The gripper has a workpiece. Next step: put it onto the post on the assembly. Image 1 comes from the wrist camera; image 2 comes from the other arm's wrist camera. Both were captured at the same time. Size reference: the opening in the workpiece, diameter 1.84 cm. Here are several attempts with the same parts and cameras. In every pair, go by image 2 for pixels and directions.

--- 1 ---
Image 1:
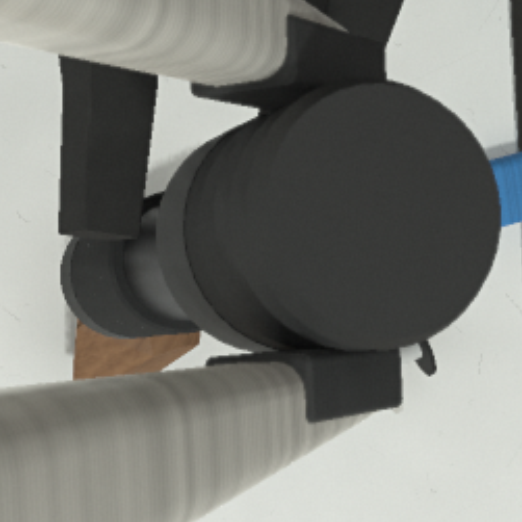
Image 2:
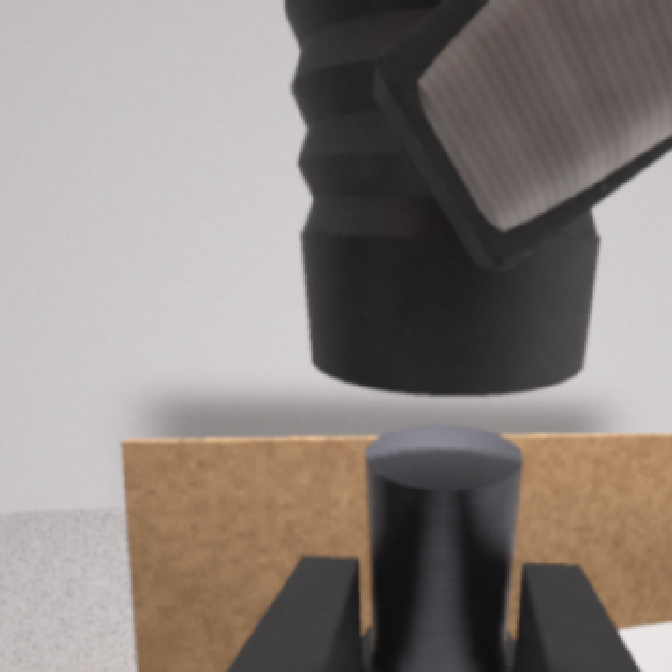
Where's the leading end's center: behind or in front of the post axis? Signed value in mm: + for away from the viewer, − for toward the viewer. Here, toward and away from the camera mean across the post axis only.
0
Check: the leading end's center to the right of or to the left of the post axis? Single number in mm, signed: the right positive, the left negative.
0
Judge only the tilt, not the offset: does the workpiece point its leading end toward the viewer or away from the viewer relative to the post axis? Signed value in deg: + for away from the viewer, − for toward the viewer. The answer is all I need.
-0.1
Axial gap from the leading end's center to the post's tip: 11 mm

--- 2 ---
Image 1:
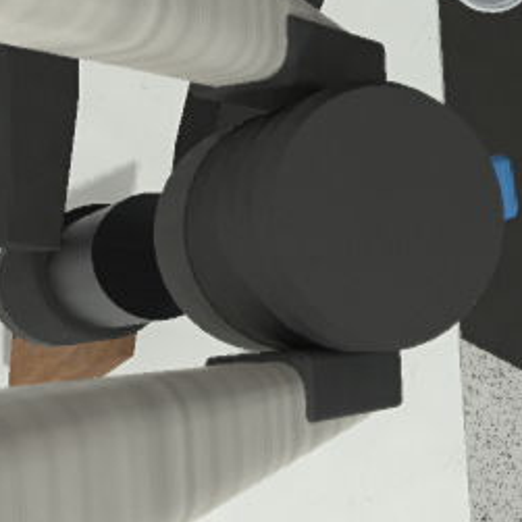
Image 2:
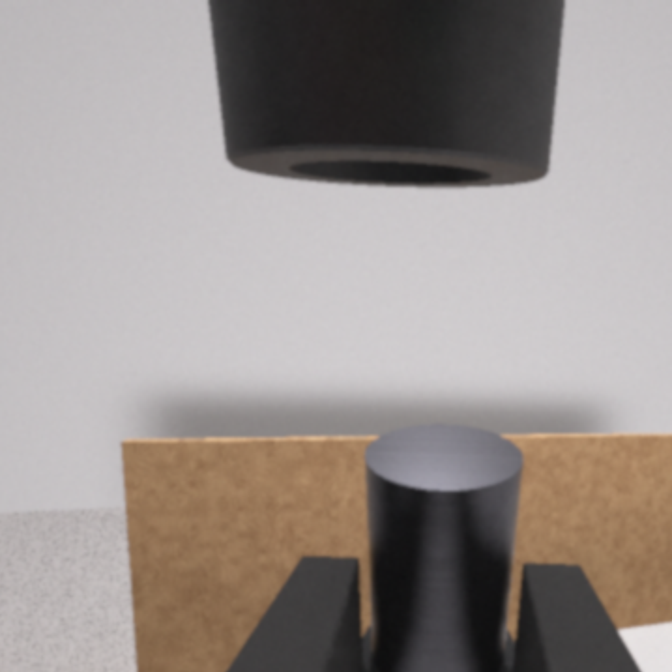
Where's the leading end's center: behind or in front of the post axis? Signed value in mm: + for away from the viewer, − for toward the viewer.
0
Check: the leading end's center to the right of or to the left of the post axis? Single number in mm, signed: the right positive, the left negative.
-6
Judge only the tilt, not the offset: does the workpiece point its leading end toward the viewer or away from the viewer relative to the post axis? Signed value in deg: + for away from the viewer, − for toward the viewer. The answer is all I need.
-1.6
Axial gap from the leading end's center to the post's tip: 28 mm

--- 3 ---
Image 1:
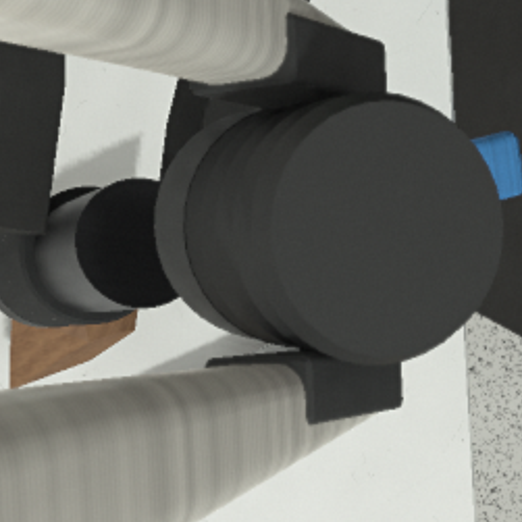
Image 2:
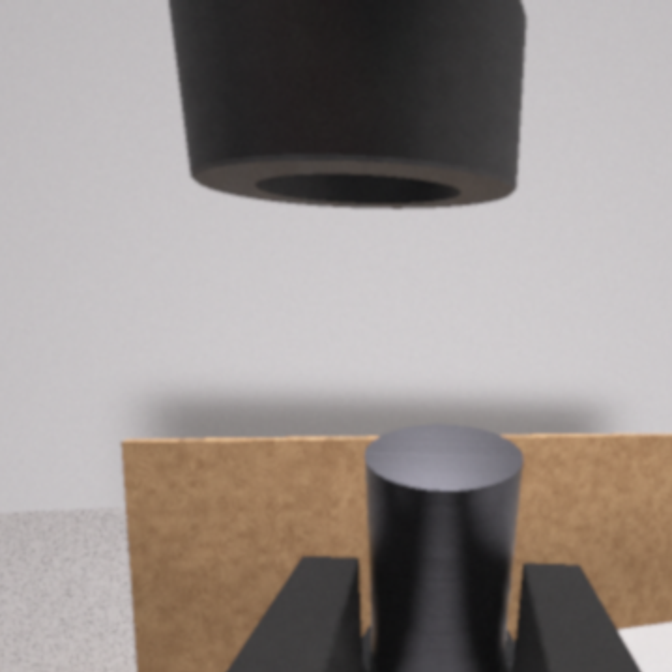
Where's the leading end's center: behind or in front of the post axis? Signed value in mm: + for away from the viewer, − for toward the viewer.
-1
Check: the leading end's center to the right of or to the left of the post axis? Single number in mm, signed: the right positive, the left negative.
-8
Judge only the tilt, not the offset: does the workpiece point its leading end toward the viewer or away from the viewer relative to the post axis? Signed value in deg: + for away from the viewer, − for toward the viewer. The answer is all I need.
-5.1
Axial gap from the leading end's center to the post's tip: 27 mm

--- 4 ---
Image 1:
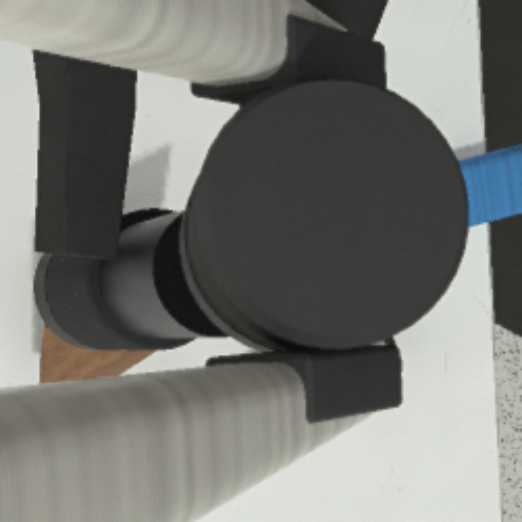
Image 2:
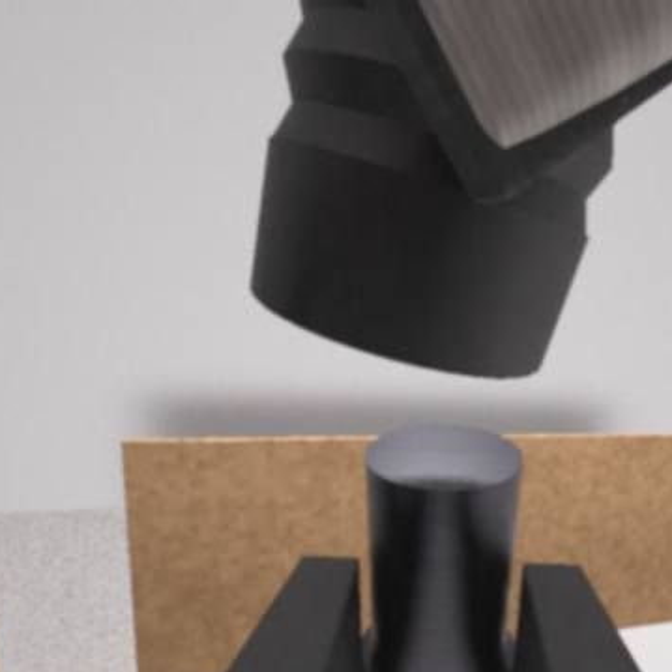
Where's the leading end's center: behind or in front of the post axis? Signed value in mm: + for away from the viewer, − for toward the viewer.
-3
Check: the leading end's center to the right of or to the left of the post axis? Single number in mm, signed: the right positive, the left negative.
-5
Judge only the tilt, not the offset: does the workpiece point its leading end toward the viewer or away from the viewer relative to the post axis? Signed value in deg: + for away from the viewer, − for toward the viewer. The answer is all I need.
+0.8
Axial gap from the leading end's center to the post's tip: 15 mm
